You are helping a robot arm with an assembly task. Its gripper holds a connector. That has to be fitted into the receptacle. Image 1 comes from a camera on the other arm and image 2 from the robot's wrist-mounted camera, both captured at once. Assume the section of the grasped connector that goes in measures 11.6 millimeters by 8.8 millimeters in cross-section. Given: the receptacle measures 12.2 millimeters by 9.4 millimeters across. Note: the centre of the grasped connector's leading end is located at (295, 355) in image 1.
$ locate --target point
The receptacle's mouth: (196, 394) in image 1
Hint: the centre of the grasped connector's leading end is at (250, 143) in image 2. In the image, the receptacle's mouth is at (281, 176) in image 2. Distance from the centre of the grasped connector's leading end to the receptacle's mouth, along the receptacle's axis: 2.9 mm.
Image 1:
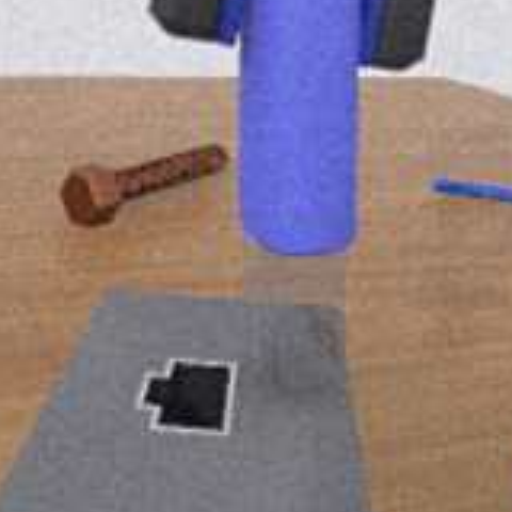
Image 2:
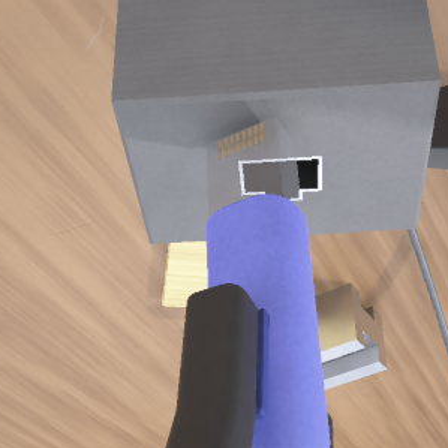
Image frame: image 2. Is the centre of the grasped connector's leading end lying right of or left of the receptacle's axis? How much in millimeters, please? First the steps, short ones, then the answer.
Tip at (250, 143), receptacle at (281, 176)
Gap along the axis ≈ 2.9 mm
Pushed straight in, it lands at (249, 128)
Its miss has a component of 28.8 px left
Scale that way ≈ 6.38 px/mm
Offset = 28.8 / 6.38 = 4.5 mm
=> 4.5 mm left

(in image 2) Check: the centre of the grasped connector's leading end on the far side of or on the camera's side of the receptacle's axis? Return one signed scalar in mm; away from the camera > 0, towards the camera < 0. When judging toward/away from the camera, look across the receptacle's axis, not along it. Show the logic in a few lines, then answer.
Image 2: tip at (250, 143), receptacle at (281, 176)
Image 1: tip at (295, 355), receptacle at (196, 394)
Let g be the gap along the axis, d the offset away from image 2's camera, and s the offset to the right in image 2
s ≈ -4.5 mm
In image 2 it looks -5.1 mm out along the axis: 0.76 g + 0.65 d + 0.01 s = -5.1
In image 1 it looks 11.6 mm across the axis (right is positive): -0.99 d - 0.14 s = 11.6
Solving: g = 2.8 mm, d = -11.1 mm
=> -11.1

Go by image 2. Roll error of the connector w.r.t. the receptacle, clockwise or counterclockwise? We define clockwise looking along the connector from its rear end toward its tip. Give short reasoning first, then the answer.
Across its tip, its midline runs from (216, 156) to (285, 129)
Matched to the receptacle, that would run from (211, 146) to (289, 140)
So it's rolled about 24° counterclockwise
=> counterclockwise

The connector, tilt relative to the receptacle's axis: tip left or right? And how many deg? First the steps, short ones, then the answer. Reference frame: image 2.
Tip at (250, 143)
30 mm back along its center line: (262, 312)
If it were straight, that would be at (256, 312)
The difference has a component of 5.9 px right
At about 7.5 px/mm, that's 5.9 / 7.5 = 0.8 mm
Its rear end leans asin(0.8 / 30) = 2° that way, so its tip points left
=> 2 deg left
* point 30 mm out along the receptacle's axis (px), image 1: (197, 132)
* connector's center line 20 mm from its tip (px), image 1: (296, 189)
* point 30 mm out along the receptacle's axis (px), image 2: (290, 334)
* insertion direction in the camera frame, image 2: [-0.03, -0.87, 0.49]
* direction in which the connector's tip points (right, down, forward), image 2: [-0.06, -0.87, 0.49]
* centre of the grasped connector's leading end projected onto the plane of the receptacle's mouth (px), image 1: (294, 379)
